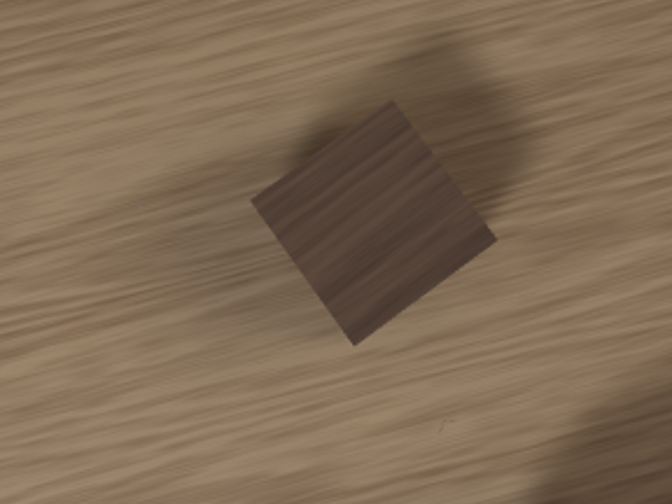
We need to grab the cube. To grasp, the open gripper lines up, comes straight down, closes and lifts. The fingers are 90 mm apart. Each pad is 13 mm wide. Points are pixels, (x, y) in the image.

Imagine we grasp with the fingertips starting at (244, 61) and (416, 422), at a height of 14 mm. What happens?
It's held firmly, and lifts cleanly.
